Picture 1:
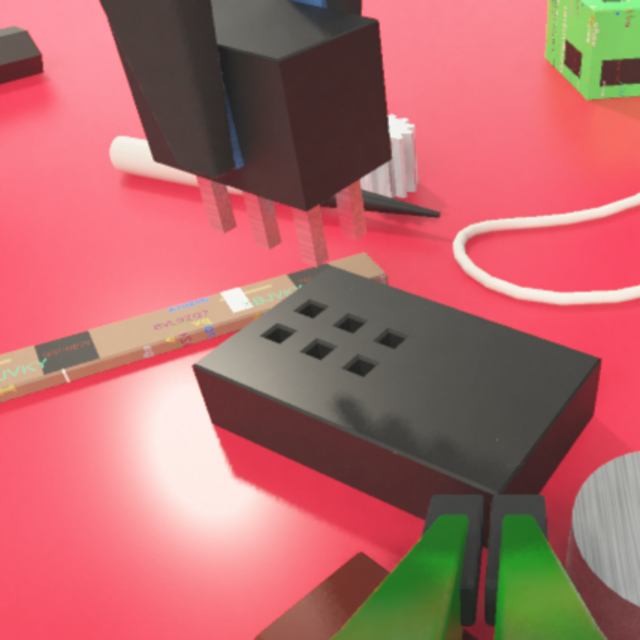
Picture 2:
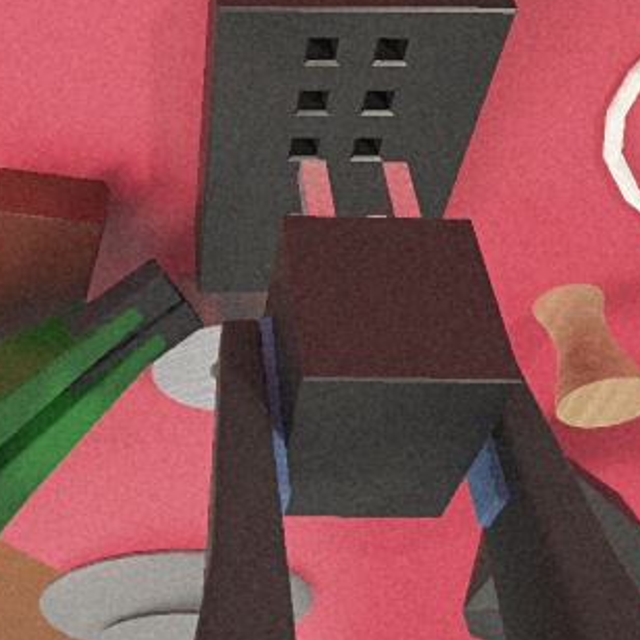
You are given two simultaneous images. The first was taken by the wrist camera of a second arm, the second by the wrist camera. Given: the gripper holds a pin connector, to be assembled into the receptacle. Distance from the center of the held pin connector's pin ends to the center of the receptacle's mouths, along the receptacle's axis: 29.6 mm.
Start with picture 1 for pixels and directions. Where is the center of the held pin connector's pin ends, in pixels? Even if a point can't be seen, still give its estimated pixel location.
[289, 231]
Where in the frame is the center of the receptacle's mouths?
[335, 335]
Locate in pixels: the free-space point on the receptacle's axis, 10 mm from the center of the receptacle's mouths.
[328, 299]
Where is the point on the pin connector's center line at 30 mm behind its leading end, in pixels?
[256, 75]
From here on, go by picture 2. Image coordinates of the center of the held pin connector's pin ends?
[338, 222]
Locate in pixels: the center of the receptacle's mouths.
[347, 103]
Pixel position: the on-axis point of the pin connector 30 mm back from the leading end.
[369, 393]
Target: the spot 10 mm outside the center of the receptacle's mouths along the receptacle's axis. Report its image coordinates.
[356, 142]
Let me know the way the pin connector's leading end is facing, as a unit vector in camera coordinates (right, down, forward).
[-0.01, -0.71, 0.71]
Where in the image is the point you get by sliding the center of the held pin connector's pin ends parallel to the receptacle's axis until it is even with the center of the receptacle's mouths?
[313, 96]
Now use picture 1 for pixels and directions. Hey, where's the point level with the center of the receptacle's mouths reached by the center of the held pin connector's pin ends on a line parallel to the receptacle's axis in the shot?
[312, 347]
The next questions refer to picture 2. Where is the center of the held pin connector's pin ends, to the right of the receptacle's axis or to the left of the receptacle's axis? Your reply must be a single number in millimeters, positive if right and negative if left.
-5.6
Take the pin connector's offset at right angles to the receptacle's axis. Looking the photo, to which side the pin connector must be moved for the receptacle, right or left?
Right
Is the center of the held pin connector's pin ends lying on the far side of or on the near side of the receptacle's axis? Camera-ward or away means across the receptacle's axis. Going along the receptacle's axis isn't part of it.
near side
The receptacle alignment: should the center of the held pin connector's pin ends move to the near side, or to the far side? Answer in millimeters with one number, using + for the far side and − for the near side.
3.4
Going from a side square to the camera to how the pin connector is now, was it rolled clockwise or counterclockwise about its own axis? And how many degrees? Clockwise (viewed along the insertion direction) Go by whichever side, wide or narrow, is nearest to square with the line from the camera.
clockwise, 16.1 degrees
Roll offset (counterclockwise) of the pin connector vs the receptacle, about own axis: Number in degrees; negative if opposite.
-1.0
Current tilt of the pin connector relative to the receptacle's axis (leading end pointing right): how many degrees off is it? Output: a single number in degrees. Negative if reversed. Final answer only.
0.5
